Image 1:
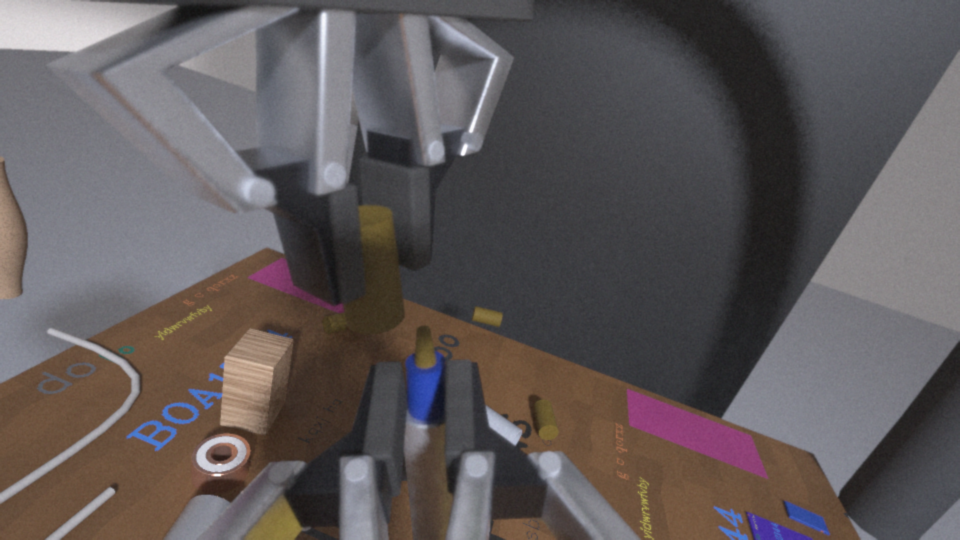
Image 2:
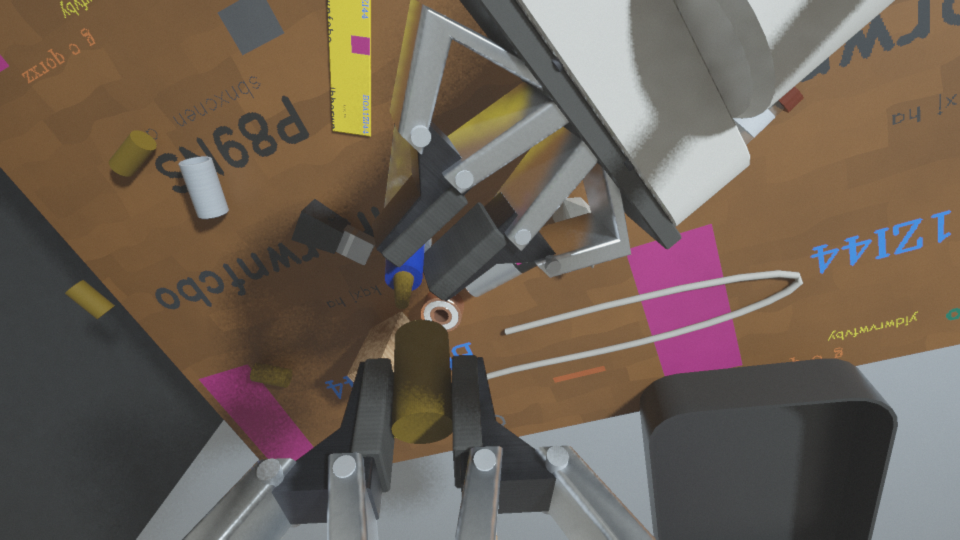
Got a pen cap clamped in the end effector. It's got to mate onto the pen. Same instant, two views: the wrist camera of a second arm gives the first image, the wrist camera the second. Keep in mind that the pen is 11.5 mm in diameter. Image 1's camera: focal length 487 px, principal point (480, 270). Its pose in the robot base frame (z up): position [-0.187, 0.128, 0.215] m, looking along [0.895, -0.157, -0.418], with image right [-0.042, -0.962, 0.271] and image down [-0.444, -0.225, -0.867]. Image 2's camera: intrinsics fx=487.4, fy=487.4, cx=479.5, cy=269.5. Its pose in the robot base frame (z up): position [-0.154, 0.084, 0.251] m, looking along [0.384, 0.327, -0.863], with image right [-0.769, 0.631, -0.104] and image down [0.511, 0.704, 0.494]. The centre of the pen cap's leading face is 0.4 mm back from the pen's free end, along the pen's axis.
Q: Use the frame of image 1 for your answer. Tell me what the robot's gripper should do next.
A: Swing the pen cap's tail end 2 deg right, pivoting on its leading end. Shift the pen cap 11.6 mm right and 6.7 mm closer to the camera. Then push it straight on.
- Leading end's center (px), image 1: (376, 318)
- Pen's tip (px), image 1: (423, 329)
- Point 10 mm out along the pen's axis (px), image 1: (421, 294)
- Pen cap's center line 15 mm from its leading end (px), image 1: (367, 267)
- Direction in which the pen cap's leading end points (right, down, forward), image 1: [0.04, 0.89, 0.45]
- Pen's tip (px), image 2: (401, 304)
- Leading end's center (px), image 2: (421, 336)
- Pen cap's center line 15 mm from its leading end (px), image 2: (422, 381)
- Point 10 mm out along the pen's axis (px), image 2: (400, 333)
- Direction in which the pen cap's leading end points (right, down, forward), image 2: [-0.10, -0.69, 0.72]
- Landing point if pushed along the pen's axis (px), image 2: (421, 335)
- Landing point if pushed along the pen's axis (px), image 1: (376, 320)
